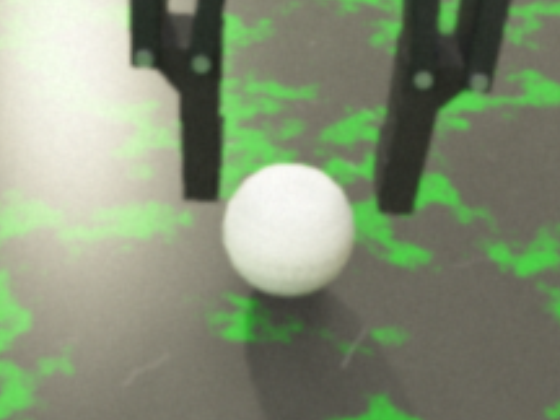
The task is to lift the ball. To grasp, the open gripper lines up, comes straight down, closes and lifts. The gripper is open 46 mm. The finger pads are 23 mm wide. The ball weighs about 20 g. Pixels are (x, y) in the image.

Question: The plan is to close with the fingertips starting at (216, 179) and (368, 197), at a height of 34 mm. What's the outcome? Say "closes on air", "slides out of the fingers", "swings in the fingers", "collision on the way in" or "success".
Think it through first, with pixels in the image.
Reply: Way in: clear.
The fingers overlap it by 5 mm from their tips.
They meet a corner or a slope.
That's too steep for friction to hold.
Answer: slides out of the fingers
